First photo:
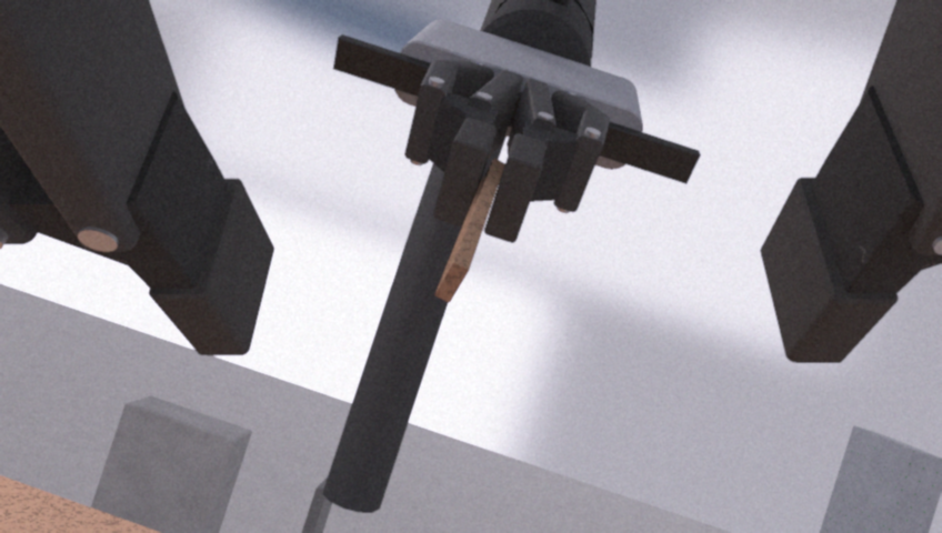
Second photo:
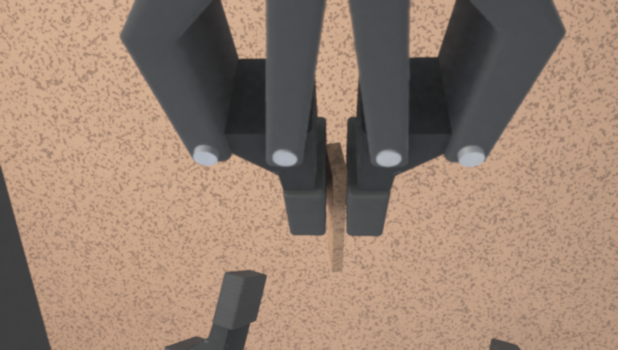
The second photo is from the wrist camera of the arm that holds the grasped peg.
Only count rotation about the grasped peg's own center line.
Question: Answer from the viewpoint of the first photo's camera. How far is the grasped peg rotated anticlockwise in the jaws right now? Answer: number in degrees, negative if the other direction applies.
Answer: -11
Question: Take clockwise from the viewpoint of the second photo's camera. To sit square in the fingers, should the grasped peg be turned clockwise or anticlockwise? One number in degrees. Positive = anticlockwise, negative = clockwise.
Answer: -11
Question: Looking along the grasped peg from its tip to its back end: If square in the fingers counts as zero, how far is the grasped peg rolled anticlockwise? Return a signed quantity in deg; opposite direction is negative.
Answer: -11
